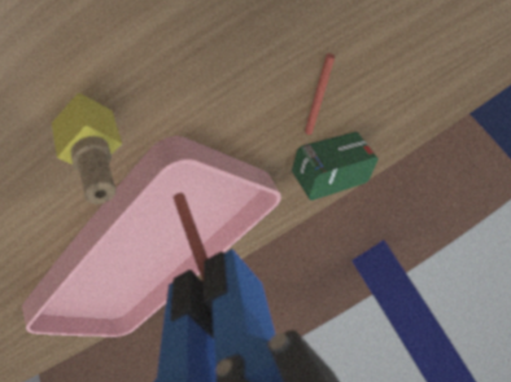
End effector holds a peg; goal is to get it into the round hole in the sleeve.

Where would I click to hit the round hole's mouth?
[100, 194]

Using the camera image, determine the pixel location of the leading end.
[178, 196]

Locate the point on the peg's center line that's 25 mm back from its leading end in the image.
[198, 251]

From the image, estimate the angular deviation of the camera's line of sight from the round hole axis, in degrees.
51.1°

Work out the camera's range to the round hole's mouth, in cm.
17.4 cm

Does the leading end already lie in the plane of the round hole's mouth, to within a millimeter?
No

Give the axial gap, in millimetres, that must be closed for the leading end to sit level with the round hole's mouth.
8 mm

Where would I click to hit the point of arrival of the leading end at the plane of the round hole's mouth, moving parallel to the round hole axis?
[172, 180]

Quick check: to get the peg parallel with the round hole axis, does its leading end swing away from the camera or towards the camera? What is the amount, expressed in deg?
Away, 2.0°

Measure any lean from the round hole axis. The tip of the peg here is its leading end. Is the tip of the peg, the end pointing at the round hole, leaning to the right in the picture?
Yes

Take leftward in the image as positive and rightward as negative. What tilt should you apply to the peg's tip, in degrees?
2.5°

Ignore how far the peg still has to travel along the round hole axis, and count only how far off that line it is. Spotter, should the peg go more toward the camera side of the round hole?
Yes

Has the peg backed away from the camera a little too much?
Yes
